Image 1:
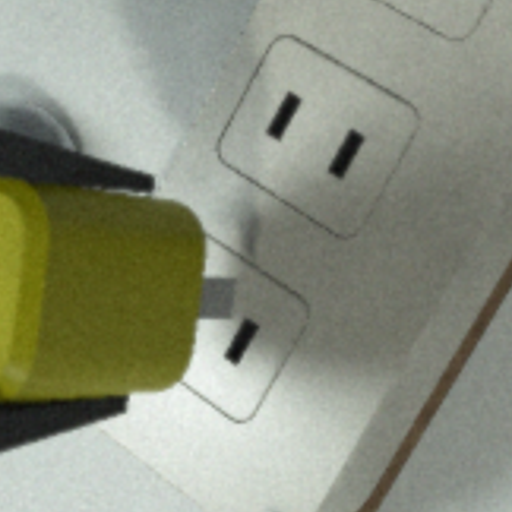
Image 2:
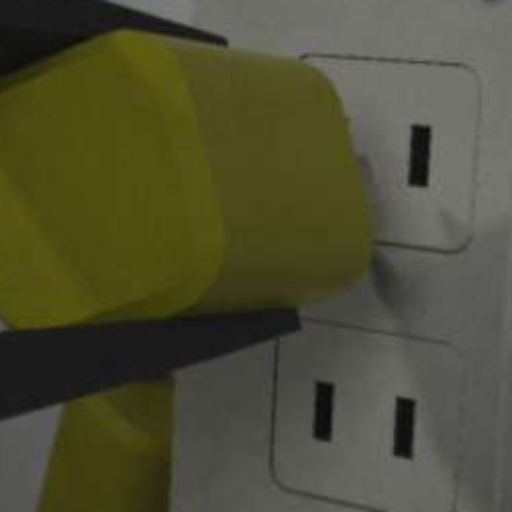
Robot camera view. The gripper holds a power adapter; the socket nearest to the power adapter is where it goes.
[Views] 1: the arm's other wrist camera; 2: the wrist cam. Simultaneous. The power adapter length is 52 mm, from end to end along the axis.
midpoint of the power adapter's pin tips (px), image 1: (199, 292)
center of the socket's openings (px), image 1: (211, 321)
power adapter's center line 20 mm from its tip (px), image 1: (115, 289)
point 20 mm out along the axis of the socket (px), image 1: (150, 321)
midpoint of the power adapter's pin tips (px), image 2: (326, 197)
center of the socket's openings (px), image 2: (377, 151)
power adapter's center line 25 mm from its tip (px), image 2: (219, 195)
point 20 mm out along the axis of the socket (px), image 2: (283, 156)
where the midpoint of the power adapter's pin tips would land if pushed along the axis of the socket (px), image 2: (373, 193)
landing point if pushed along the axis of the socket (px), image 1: (228, 294)
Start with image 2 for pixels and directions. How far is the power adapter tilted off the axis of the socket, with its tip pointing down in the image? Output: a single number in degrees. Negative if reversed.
3
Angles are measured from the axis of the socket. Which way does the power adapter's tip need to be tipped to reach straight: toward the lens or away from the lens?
Toward the lens, by 8°.
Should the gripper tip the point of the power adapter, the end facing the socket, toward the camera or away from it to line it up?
Toward the camera
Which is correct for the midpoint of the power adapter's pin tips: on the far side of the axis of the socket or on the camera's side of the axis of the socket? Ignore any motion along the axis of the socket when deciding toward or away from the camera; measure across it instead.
far side
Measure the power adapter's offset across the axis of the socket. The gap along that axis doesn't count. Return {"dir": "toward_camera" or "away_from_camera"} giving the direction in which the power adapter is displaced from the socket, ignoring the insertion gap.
{"dir": "away_from_camera"}
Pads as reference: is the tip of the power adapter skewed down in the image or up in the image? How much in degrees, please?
1° up
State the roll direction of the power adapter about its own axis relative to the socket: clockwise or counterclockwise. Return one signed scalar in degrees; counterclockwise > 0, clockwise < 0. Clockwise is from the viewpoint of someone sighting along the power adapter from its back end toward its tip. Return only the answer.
23
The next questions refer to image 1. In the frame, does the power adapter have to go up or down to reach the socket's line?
It has to go down in the frame.
